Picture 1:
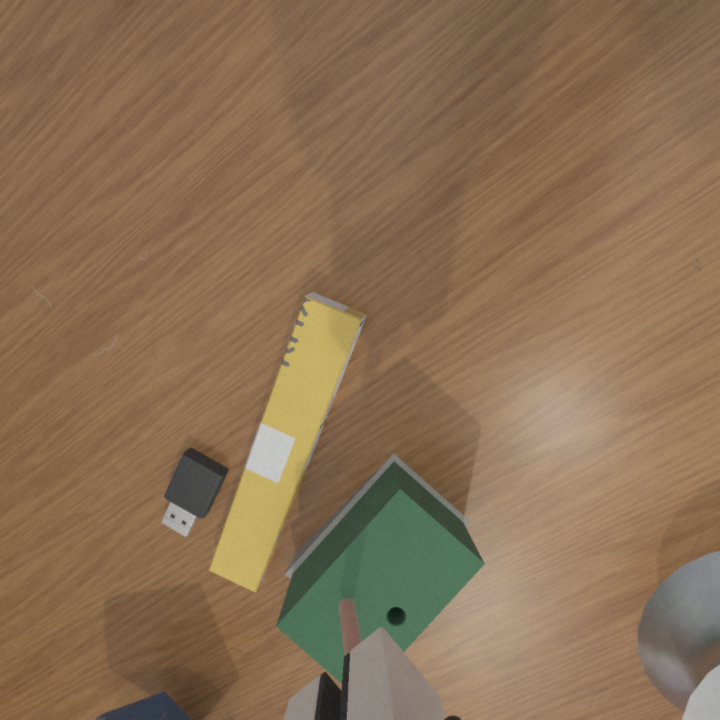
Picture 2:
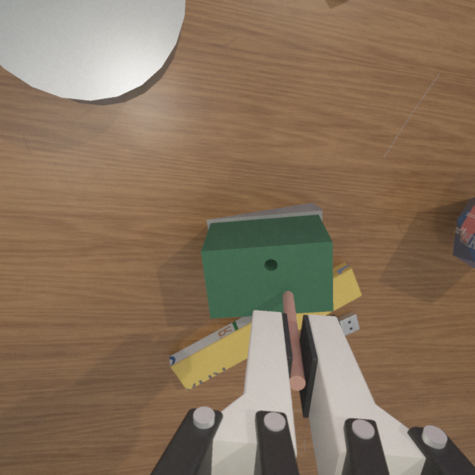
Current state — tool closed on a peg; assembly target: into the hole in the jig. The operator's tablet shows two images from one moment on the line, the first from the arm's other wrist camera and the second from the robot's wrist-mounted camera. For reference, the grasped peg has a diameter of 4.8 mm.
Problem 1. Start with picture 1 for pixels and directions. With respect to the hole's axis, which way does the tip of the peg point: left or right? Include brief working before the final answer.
Tip at (346, 605)
20 mm back along its center line: (352, 645)
If it were straight, that would be at (343, 640)
The difference has a component of 8.5 px right
At about 3.74 px/mm, that's 8.5 / 3.74 = 2.3 mm
Its back end leans asin(2.3 / 20) = 7° that way, so its tip points left
=> Left

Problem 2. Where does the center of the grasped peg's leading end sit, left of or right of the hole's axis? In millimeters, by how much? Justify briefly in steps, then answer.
Tip at (346, 605), hole at (396, 616)
Gap along the axis ≈ 2.7 mm
Pushed straight in, it lands at (346, 601)
Its miss has a component of 49.0 px left
Scale that way ≈ 3.26 px/mm
Offset = 49.0 / 3.26 = 15.0 mm
=> 15.0 mm left

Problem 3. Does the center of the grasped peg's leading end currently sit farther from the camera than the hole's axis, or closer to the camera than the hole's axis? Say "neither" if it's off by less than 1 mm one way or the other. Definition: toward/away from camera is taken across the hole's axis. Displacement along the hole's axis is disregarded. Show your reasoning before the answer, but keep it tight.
Picture 1: tip at (346, 605), hole at (396, 616)
Picture 2: tip at (288, 296), hole at (270, 265)
Let g be the gap along the axis, d the offset away from picture 1's camera, and s the offset to the right in picture 1
s ≈ -15.0 mm
In picture 1 it looks -4.3 mm out along the axis: 0.45 g + 0.89 d + 0.08 s = -4.3
In picture 2 it looks 14.2 mm out along the axis: 0.43 g - 0.61 d - 0.67 s = 14.2
Solving: g = 2.7 mm, d = -4.9 mm
=> Closer

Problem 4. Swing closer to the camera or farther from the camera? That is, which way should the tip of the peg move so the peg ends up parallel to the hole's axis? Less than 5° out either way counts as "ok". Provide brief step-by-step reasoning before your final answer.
If it were straight, the peg would be seen about 26° from end-on
It's seen about 29° from end-on
Its back end leans 29 - 26 = 3° farther from the camera, so its tip points closer to the camera
=> ok

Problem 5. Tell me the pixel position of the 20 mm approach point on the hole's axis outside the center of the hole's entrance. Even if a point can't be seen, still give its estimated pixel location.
(399, 652)

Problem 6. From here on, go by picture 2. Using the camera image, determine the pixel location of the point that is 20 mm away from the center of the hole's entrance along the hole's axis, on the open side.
(272, 287)

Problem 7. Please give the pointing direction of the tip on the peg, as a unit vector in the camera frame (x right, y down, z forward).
[0.09, -0.24, 0.97]

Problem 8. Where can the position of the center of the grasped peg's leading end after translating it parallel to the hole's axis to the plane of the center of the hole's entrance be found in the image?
(287, 293)

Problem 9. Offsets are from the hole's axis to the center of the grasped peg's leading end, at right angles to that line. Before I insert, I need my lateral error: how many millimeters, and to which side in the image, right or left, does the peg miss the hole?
5.9 mm, right

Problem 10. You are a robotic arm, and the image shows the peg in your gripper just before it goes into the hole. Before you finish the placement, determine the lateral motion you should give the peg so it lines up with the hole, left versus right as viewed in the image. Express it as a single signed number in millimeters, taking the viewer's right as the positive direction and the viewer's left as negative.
-5.9 mm
